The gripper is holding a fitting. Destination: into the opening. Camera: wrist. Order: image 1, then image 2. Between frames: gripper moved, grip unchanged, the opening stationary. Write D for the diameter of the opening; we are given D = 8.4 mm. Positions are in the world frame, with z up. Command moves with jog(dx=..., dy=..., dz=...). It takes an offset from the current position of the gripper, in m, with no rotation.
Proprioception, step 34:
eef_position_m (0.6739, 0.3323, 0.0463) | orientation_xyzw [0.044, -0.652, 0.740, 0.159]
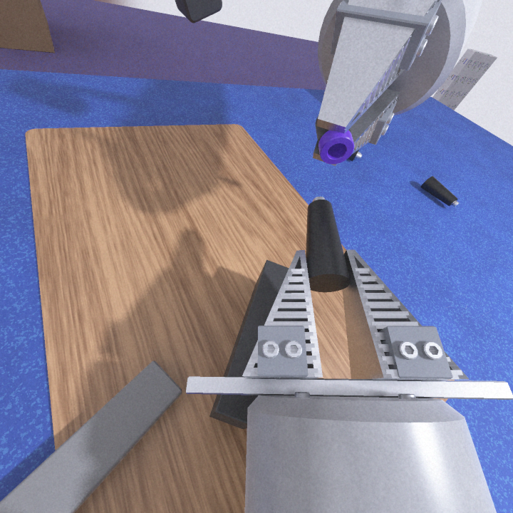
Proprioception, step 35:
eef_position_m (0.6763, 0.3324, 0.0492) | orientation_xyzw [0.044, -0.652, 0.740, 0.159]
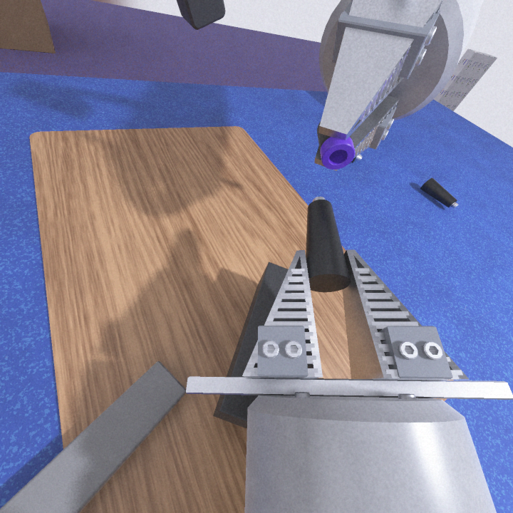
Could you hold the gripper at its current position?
jog(dx=0.0000, dy=0.0000, dz=0.0000)
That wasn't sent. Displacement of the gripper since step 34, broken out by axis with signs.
(0.0024, 0.0001, 0.0029)
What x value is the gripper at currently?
0.6763 m
